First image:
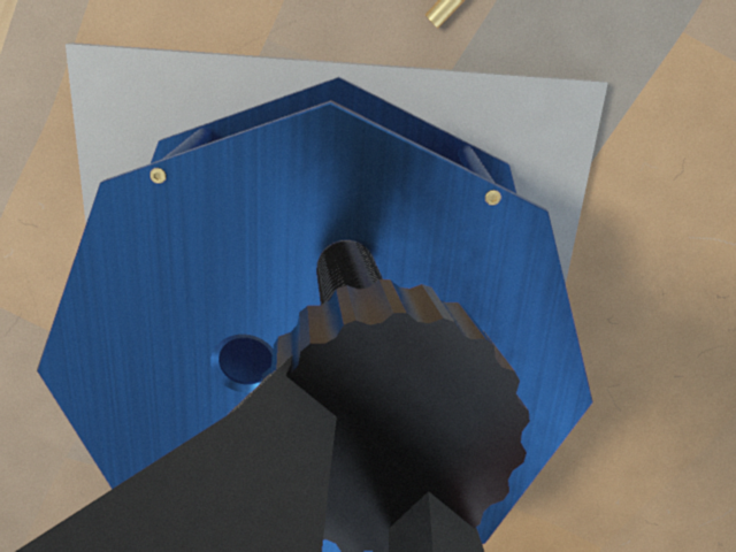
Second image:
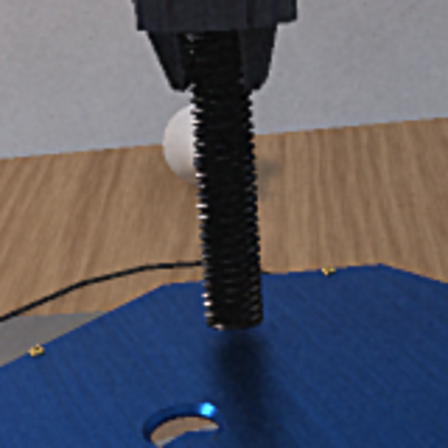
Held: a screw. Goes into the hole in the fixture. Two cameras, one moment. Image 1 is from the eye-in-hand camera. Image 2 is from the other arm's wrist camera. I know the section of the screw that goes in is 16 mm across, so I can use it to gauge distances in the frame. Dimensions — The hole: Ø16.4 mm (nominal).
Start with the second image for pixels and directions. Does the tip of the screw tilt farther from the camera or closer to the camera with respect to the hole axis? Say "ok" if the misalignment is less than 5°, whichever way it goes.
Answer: Closer
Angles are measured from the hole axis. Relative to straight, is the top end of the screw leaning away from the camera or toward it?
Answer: It leans 9 degrees away from the camera.
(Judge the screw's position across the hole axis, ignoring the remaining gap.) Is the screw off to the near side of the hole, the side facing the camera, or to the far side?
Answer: far
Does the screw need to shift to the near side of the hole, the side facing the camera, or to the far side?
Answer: near
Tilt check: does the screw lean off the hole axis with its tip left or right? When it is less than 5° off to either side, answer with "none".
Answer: none
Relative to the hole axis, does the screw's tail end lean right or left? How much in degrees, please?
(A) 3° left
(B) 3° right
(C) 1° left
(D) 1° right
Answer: B
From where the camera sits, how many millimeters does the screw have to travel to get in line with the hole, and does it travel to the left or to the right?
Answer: 16 mm, to the left
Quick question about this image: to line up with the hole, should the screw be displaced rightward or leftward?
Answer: It should be displaced leftward.
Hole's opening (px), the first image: (245, 364)
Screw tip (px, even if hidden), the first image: (345, 267)
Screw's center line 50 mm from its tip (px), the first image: (365, 337)
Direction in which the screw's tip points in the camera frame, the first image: [-0.11, -0.29, 0.95]
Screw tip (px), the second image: (234, 322)
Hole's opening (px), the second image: (183, 425)
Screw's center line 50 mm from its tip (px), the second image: (223, 128)
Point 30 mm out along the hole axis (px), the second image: (165, 311)
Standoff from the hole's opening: 4 mm
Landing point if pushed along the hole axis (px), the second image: (236, 335)
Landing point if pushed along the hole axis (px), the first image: (345, 261)
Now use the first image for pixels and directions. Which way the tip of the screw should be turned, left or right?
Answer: It should be turned to the right.
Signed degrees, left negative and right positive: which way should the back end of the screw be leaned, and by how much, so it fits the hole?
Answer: -5°
